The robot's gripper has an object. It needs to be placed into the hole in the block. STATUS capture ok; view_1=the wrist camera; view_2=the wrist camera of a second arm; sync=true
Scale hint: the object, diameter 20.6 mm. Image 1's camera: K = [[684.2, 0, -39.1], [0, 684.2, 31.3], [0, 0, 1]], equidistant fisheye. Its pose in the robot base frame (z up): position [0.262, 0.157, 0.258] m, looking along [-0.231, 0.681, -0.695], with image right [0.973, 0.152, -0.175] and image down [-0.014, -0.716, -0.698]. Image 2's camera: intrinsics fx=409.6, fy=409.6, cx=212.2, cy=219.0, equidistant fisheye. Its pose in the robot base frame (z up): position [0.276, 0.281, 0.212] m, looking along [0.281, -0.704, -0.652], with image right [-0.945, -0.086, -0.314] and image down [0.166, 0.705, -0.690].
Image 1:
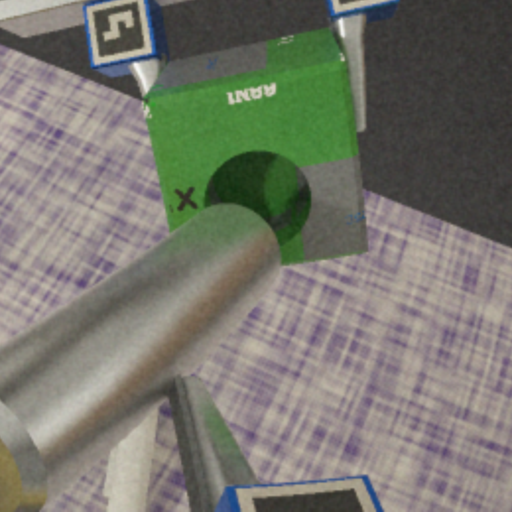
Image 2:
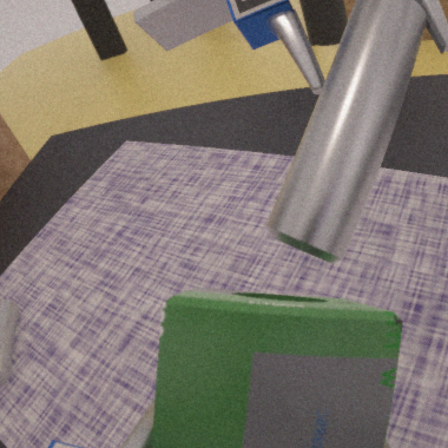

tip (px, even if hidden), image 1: (235, 250)
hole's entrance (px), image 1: (257, 202)
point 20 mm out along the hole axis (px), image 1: (252, 247)
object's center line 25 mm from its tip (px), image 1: (173, 305)
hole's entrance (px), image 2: (280, 297)
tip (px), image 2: (301, 249)
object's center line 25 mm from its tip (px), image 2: (339, 155)
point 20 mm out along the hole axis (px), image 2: (287, 211)
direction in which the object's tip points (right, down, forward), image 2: [-0.39, 0.92, 0.03]
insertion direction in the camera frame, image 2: [-0.09, 0.99, -0.12]
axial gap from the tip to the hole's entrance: 11.5 mm
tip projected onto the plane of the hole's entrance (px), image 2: (297, 297)
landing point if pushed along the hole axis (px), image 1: (239, 225)
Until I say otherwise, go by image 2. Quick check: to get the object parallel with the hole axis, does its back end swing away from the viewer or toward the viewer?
away
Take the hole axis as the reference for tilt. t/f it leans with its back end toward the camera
true
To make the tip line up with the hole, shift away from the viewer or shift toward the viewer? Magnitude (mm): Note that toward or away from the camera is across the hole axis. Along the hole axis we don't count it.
4.9 mm toward
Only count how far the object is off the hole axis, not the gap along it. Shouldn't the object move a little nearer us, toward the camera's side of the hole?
Yes
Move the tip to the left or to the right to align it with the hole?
left
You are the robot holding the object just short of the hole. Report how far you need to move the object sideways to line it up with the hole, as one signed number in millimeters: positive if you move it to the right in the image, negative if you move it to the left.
-4.0 mm
